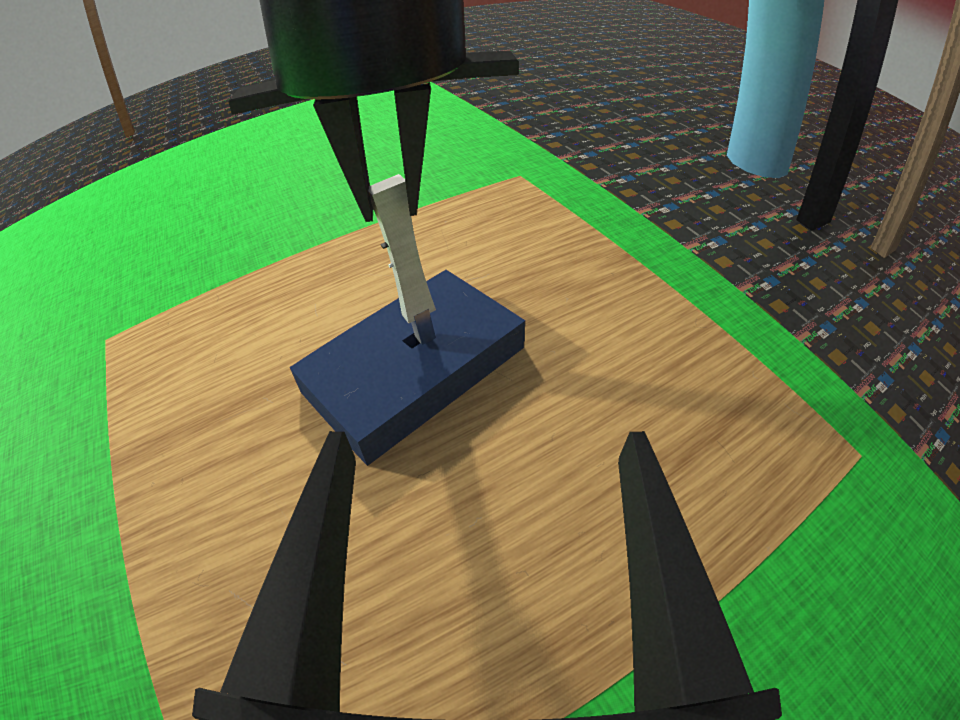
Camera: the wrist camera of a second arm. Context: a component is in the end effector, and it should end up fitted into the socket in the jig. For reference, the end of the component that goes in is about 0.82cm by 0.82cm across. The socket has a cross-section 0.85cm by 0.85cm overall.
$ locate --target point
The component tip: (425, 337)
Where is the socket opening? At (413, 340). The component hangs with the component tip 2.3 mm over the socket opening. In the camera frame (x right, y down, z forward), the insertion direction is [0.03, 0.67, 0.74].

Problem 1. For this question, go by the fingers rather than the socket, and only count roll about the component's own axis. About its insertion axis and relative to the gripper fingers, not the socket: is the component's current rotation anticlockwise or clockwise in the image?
anticlockwise
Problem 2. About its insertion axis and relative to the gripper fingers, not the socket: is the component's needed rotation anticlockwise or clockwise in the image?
clockwise
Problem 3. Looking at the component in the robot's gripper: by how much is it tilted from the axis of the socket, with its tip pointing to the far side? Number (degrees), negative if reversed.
1
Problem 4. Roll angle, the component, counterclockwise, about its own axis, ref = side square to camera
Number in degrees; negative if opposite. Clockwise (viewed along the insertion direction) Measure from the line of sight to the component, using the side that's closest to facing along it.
16
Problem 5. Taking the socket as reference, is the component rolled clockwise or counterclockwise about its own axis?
clockwise
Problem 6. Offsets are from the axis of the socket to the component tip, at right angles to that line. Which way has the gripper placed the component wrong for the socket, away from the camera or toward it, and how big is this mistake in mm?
Toward the camera, 1 mm.
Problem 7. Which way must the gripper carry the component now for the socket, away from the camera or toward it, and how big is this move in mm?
Away from the camera, 1 mm.
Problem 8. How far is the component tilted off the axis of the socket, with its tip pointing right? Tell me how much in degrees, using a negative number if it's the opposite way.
4
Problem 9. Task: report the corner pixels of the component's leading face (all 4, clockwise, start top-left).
(415, 336), (428, 329), (435, 338), (422, 345)
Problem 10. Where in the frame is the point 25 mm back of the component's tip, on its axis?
(415, 301)
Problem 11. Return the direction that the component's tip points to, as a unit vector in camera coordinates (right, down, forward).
[0.10, 0.64, 0.76]
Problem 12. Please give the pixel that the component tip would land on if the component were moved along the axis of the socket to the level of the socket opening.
(426, 340)
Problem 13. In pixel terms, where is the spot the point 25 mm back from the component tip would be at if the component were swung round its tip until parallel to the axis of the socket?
(419, 299)
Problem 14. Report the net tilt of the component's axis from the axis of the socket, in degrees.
5°
